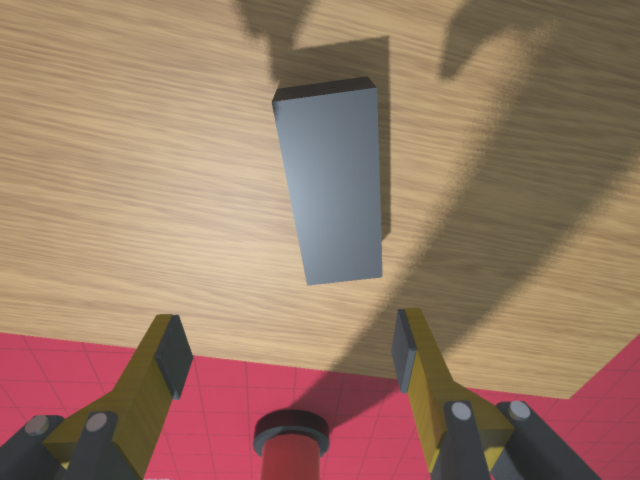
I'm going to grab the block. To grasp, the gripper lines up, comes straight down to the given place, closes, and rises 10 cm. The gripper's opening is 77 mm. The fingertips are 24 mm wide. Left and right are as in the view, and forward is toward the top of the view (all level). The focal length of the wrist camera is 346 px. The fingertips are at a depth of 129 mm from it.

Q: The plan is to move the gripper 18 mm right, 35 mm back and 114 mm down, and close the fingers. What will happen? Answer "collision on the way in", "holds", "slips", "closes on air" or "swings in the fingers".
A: holds
